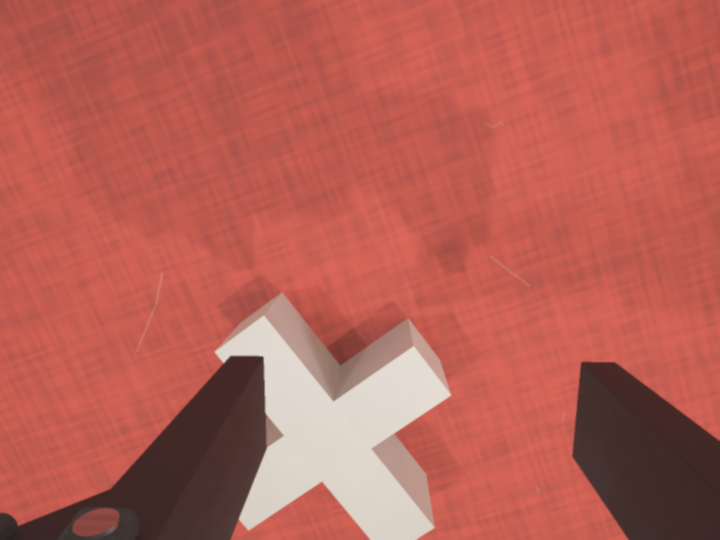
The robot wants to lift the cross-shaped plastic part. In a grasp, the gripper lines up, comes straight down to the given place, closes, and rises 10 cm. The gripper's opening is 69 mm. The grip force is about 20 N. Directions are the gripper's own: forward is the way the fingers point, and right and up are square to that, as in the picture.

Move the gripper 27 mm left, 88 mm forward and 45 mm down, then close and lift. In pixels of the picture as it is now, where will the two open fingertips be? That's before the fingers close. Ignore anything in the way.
(248, 410) and (417, 414)

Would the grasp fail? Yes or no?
No
